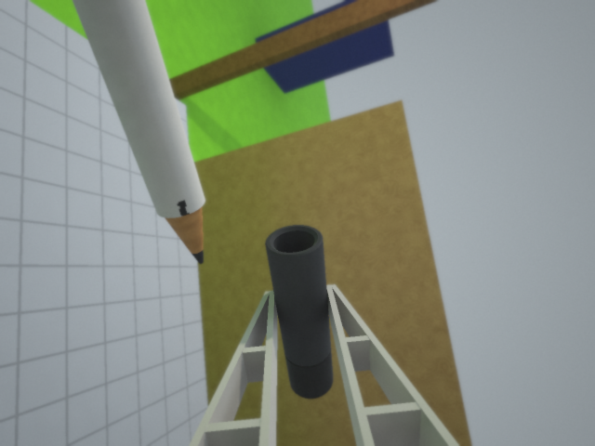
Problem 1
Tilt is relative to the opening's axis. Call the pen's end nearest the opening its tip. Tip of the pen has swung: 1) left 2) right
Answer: 2
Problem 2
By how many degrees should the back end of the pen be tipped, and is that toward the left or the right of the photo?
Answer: 2°, toward the right.
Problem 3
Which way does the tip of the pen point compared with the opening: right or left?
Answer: Right
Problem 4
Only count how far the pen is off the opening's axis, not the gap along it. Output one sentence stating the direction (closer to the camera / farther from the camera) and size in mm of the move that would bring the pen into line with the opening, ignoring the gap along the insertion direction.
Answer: Move it 2 mm farther from the camera.
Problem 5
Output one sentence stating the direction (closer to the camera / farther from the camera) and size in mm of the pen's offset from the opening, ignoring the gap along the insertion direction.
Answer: The pen is 2 mm closer to the camera.
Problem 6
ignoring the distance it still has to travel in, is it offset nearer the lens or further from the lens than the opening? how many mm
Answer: nearer the lens, 2 mm
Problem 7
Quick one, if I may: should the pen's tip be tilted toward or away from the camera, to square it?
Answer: Toward
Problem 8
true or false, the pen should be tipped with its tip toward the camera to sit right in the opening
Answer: true
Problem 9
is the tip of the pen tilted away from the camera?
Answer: yes
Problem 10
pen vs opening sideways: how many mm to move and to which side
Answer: 24 mm, right
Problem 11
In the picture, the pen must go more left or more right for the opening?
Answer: More right
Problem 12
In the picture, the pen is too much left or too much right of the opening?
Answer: Too much left
